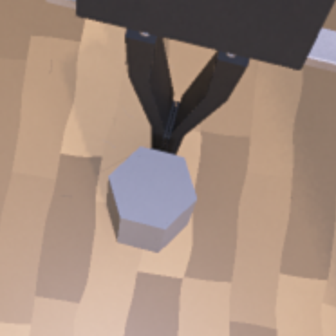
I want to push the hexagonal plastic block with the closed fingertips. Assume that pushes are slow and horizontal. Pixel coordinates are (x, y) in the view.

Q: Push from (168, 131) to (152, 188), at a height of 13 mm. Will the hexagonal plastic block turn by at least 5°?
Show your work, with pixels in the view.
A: In the view, it goes mostly down.
The center of mass is at (149, 201). Projected to the push's height, it's at (148, 205).
The push's line passes through the center of mass.
Pushing down, through the center of mass, slides it with almost no turn.
Answer: No
